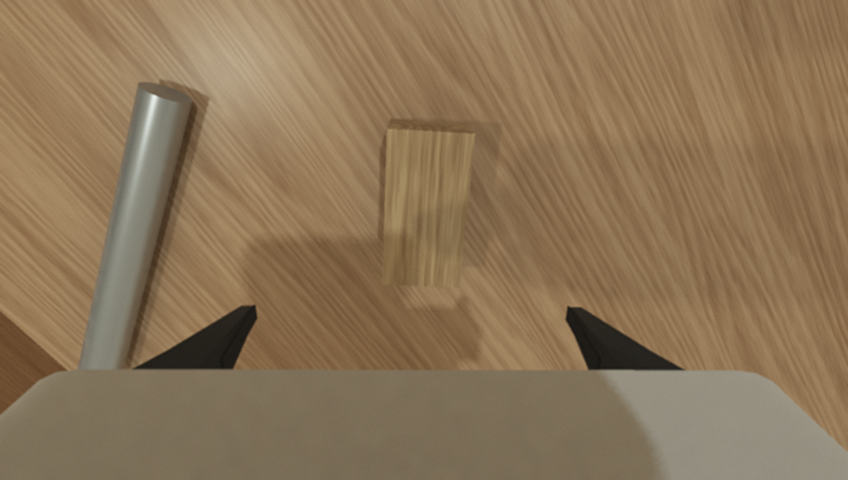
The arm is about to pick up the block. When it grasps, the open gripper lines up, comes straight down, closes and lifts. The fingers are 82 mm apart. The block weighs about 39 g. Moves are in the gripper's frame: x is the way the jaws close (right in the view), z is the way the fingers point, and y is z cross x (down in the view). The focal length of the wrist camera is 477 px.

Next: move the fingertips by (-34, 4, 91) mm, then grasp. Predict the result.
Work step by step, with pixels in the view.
Open fingertips: (242, 210) and (428, 212)
Their height above the table: 17 mm
Way in: a finger hits the block at (430, 225).
Answer: A finger hits the block on the way in.

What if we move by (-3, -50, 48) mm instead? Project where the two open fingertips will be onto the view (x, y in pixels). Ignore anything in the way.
(273, 96) and (531, 100)

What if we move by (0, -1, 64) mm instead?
(307, 222) and (518, 223)

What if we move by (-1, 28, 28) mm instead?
(289, 340) and (529, 340)

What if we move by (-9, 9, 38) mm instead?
(268, 276) and (505, 277)

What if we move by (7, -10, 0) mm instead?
(278, 277) and (597, 278)
